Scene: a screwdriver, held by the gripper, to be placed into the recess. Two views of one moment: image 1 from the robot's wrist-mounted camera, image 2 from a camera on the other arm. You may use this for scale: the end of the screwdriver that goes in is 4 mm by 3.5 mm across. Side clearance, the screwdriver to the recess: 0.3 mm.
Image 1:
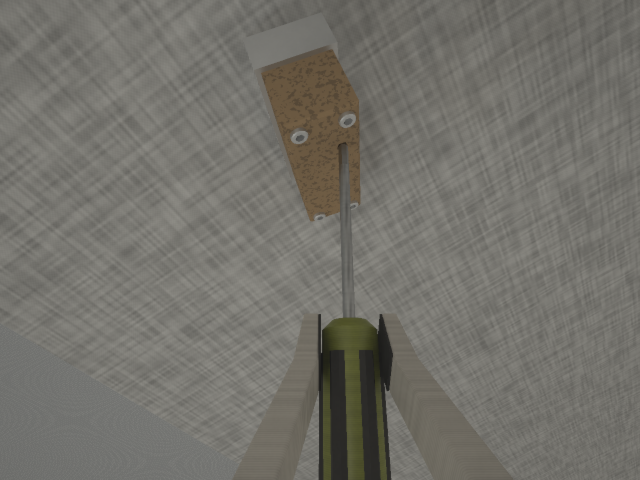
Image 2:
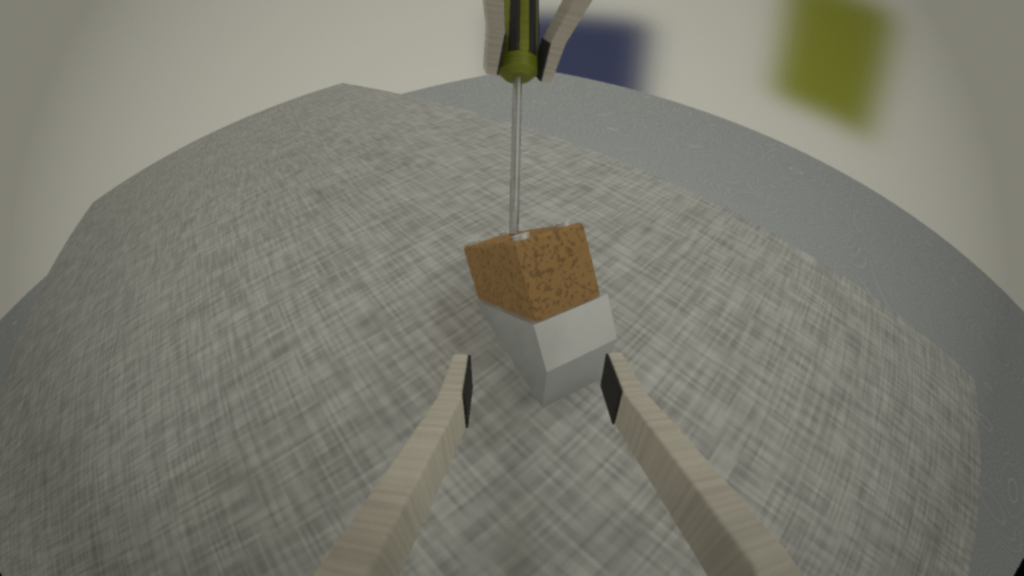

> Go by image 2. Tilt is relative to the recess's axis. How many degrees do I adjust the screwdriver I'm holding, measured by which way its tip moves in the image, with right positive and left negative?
17°
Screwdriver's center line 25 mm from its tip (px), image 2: (515, 175)
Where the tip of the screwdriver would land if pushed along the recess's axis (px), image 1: (341, 143)
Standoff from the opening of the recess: 2 mm
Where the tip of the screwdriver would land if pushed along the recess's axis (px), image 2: (514, 238)
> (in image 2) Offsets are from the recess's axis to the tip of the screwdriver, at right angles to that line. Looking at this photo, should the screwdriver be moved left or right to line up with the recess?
It should be moved left.
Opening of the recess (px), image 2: (512, 238)
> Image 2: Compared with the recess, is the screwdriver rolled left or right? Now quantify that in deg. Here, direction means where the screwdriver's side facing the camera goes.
Hard to tell from this view: somewhere between 18° left and 14° right. A closer look or another angle would help.
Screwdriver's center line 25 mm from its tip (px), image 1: (345, 199)
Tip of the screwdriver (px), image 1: (343, 146)
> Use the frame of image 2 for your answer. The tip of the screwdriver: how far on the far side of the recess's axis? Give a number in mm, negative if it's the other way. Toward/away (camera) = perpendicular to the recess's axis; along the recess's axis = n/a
-2
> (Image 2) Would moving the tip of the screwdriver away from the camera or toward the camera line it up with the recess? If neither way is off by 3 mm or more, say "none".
none
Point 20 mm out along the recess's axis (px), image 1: (359, 184)
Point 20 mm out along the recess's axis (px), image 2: (499, 192)
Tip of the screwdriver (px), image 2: (513, 234)
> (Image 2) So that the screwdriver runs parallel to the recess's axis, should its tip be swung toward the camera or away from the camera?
Away
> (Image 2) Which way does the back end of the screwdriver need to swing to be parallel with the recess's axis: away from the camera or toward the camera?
Toward
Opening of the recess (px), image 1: (342, 146)
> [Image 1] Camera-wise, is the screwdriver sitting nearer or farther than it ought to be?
nearer
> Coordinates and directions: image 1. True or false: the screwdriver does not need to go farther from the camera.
False
